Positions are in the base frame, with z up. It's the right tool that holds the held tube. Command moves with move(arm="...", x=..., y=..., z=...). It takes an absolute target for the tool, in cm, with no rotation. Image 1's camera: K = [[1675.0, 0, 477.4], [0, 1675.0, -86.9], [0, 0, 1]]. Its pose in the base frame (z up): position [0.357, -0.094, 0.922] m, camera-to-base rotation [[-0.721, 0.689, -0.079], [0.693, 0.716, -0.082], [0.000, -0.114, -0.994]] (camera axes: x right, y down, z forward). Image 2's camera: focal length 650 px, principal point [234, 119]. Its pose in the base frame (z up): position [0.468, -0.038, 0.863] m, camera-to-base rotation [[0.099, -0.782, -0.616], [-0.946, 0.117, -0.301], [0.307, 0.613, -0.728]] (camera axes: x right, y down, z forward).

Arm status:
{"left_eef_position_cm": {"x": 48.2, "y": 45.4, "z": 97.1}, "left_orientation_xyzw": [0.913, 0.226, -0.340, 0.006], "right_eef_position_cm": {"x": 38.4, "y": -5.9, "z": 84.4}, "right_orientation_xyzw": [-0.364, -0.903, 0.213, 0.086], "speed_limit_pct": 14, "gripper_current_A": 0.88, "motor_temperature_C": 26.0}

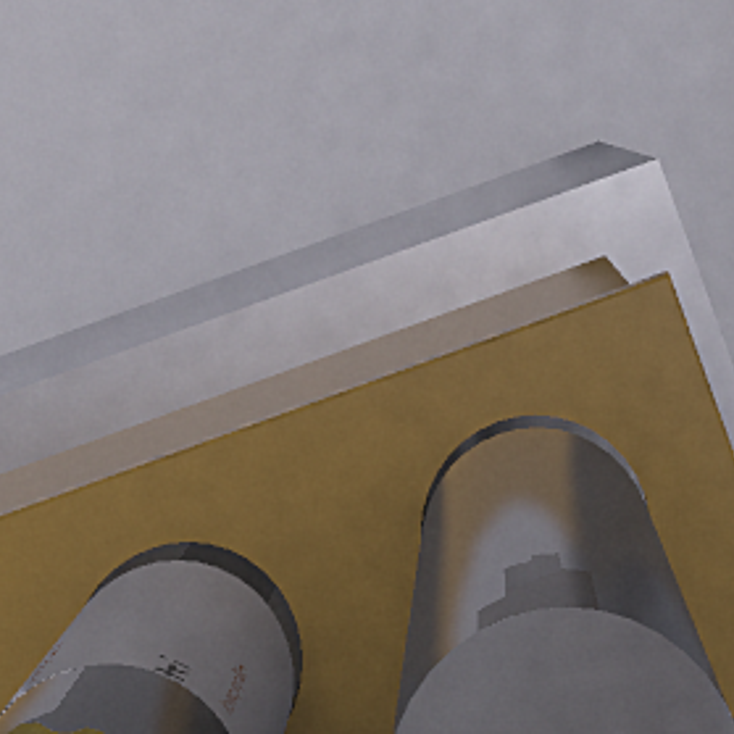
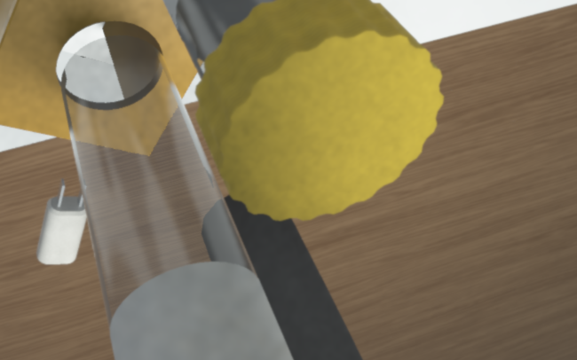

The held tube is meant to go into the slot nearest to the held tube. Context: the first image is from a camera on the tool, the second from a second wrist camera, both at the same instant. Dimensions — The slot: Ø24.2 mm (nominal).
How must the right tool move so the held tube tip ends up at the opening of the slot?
move(arm="right", x=38.4, y=-5.9, z=83.9)
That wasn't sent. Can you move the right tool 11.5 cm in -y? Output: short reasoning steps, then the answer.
Now at {"x": 38.4, "y": -5.9, "z": 84.4}
Move by {"x": 0.0, "y": -11.5, "z": 0.0}
x: 38.4 + 0.0 = 38.4
y: -5.9 - 11.5 = -17.4
z: 84.4 + 0.0 = 84.4
Answer: move(arm="right", x=38.4, y=-17.4, z=84.4)
